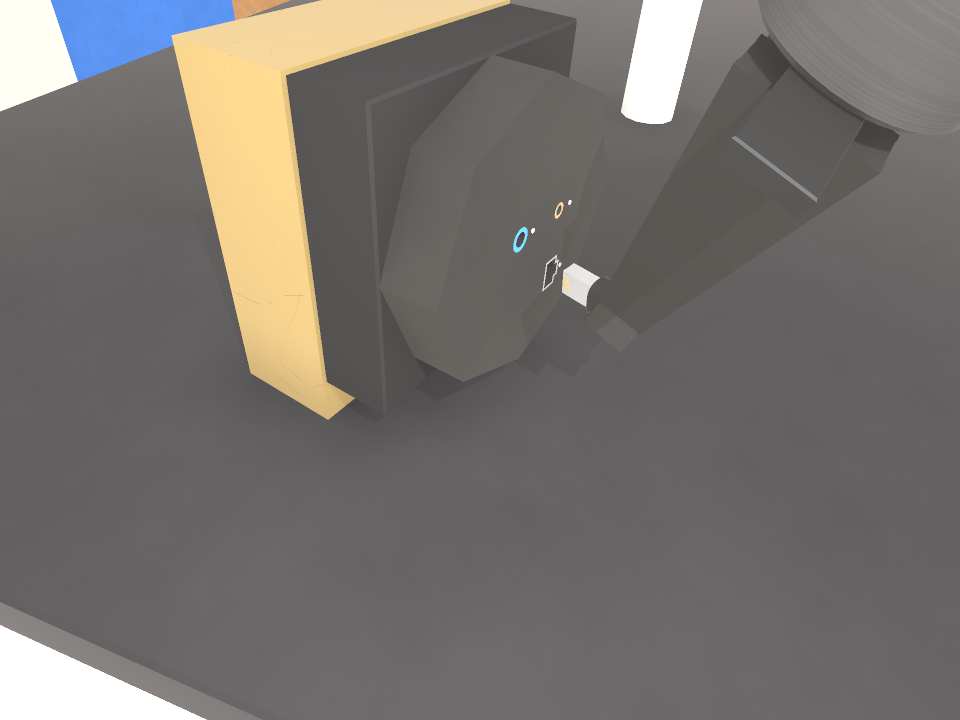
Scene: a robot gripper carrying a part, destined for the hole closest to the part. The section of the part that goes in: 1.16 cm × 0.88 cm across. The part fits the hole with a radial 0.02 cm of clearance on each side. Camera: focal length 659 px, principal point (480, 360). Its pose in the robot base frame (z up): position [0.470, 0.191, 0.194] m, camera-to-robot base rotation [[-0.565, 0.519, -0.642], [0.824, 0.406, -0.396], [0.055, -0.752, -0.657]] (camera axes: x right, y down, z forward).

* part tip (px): (567, 277)
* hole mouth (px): (549, 273)
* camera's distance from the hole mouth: 28.0 cm
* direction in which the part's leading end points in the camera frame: [-0.69, -0.51, 0.51]

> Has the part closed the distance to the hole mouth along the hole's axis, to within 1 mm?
no
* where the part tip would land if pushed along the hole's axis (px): (550, 270)

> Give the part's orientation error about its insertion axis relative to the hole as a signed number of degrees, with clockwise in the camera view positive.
-7.9°

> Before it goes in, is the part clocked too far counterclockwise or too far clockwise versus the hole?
counterclockwise

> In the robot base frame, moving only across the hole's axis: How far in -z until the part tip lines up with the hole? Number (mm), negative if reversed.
1.3

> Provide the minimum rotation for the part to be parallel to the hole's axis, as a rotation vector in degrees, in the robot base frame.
[1, 0, 11]

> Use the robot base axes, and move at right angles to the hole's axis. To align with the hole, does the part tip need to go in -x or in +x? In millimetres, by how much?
0.0 mm

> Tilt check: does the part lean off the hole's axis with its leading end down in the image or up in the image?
up

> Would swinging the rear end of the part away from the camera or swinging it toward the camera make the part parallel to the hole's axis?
away

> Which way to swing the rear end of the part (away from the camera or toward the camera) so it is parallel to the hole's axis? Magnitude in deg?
away, 9.1°

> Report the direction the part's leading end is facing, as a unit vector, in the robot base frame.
[-0.20, -0.98, 0.01]

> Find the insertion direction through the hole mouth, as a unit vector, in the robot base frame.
[0.00, -1.00, 0.00]
